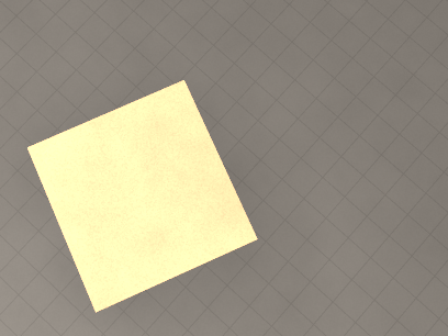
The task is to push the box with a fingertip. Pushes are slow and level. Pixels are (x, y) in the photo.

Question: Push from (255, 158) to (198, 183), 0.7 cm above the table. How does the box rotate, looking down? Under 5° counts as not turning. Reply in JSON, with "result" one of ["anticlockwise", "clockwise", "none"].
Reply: {"result": "none"}
